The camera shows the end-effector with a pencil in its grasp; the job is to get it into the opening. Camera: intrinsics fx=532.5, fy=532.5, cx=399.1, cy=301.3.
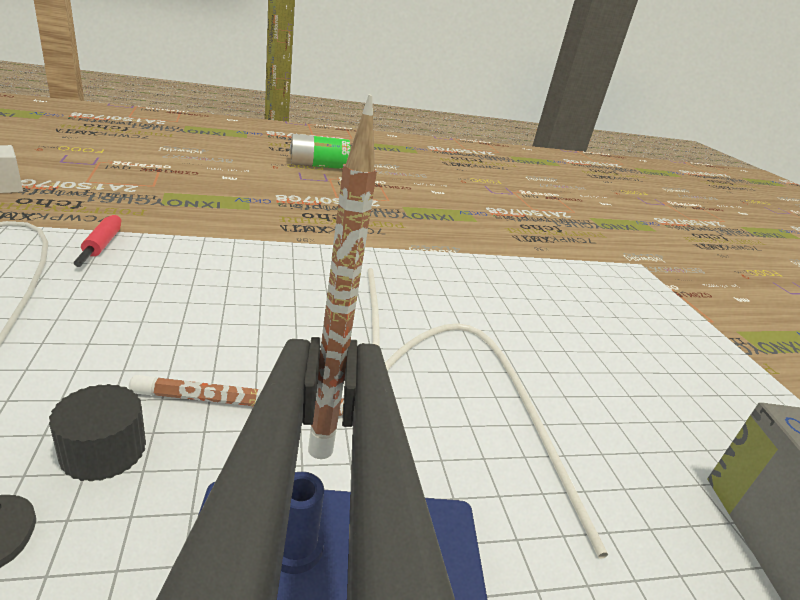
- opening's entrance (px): (301, 488)
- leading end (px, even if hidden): (320, 452)
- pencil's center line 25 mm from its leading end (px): (329, 383)
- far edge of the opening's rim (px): (302, 477)
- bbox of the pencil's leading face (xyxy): [311, 445, 329, 459]
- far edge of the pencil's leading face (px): (320, 445)
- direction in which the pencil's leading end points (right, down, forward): [-0.17, 0.86, 0.48]
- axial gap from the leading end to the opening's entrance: 6 mm
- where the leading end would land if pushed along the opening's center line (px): (318, 465)
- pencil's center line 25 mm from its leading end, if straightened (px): (328, 385)
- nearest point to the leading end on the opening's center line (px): (302, 474)
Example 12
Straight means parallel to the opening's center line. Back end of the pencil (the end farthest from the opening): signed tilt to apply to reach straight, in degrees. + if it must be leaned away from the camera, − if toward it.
-2°
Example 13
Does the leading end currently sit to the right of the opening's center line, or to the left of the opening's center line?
right
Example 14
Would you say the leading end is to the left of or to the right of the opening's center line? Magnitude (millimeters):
4 mm right
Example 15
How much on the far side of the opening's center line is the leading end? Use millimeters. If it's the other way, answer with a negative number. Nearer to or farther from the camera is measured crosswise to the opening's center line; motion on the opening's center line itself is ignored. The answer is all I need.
+8
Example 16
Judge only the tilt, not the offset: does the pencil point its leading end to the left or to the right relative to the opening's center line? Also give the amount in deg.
1° left
